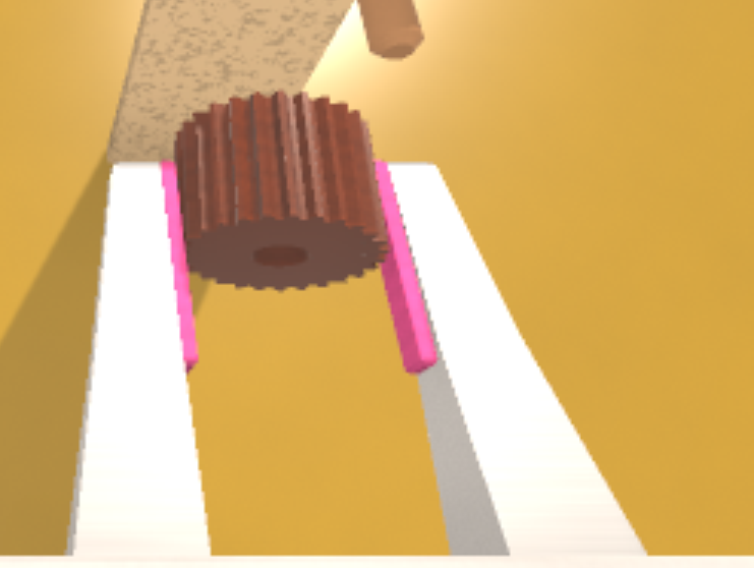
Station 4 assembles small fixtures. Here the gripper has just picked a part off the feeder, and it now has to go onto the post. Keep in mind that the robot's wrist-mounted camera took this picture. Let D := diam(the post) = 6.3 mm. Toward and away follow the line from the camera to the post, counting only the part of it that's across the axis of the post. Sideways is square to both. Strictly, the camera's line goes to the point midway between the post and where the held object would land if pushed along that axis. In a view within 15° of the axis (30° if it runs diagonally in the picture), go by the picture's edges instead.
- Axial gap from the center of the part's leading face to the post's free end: 0.6 cm
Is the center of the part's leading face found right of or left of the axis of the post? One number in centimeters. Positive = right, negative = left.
-1.7
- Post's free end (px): [398, 52]
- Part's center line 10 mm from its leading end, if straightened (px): [281, 212]
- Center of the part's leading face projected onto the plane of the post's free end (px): [261, 96]
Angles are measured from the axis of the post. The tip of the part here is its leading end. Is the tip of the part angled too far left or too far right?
Too far right
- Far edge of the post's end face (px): [399, 59]
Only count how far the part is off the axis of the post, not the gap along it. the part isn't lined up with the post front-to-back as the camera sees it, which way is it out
back, away from the camera
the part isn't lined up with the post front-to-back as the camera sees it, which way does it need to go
forward, toward the camera
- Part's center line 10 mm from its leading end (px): [276, 212]
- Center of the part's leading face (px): [269, 140]
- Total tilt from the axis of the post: 3 degrees
